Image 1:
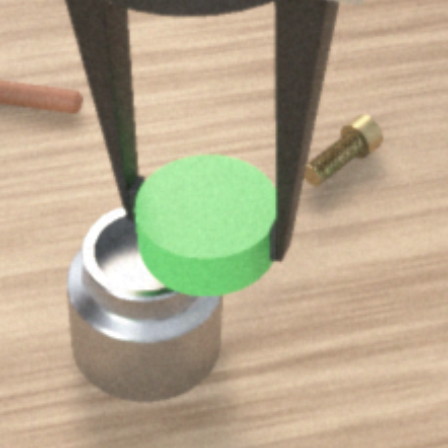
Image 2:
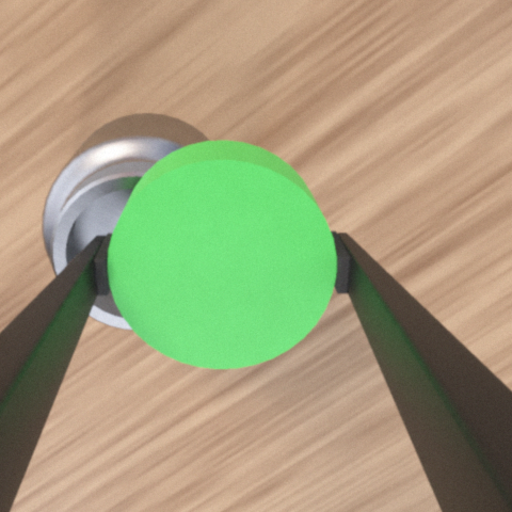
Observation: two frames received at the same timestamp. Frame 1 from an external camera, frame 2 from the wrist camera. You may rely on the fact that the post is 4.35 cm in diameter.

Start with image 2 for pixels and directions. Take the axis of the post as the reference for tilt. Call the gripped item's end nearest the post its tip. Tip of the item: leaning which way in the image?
Right
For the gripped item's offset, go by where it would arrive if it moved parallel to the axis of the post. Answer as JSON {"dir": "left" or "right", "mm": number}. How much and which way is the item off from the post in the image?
{"dir": "right", "mm": 20.3}
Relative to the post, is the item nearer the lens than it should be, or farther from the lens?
Nearer
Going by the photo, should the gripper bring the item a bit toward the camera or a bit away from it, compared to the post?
A bit away from the camera, 7.7 mm.
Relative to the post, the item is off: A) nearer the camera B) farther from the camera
A
